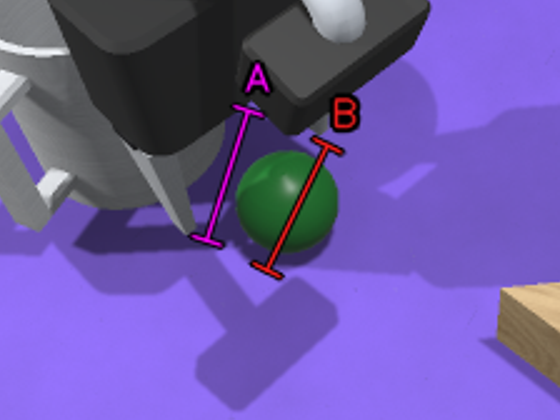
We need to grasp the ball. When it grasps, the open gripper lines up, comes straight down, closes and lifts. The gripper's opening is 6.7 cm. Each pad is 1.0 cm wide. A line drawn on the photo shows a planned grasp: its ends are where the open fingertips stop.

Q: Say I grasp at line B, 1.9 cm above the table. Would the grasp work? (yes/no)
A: yes
